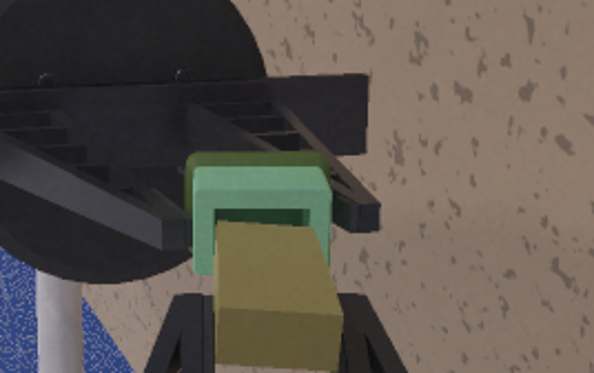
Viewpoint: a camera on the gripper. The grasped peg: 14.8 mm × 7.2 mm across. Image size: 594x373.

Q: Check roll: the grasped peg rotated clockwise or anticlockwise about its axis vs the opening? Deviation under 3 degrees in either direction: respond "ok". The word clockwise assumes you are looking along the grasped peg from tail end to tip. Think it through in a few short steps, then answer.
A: Across its tip, its midline runs from (215, 243) to (311, 250)
Matched to the opening, that would run from (215, 246) to (312, 246)
So it's rolled about 4° clockwise
So: Clockwise

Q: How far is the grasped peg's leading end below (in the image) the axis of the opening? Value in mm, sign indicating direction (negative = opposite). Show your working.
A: Tip at (263, 246), opening at (261, 232)
Gap along the axis ≈ 9.0 mm
Pushed straight in, it lands at (261, 232)
Its miss has a component of 0.1 px toward the top of the picture
Scale that way ≈ 6.09 px/mm
Offset = 0.1 / 6.09 = 0.0 mm
So: 0.0

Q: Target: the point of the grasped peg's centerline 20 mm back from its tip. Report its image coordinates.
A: (269, 285)

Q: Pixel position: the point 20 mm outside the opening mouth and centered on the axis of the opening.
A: (267, 267)

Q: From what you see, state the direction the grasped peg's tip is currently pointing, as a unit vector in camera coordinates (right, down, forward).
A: [-0.02, -0.34, 0.94]

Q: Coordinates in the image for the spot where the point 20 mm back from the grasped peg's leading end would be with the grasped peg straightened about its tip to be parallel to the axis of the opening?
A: (269, 285)
